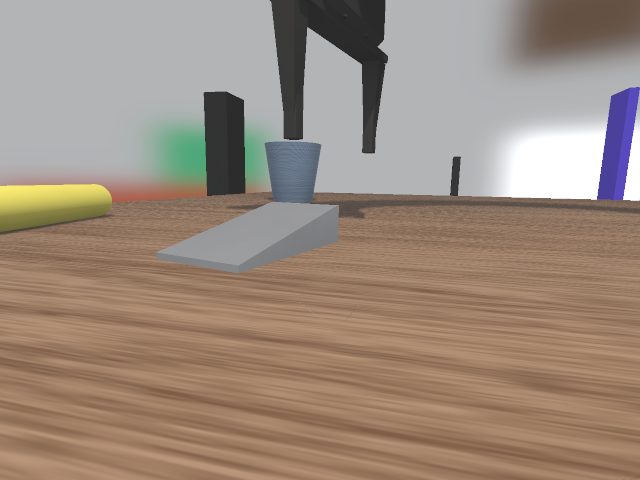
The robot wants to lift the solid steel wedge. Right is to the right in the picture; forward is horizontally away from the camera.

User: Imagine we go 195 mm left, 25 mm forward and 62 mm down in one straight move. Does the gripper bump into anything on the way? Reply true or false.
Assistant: true
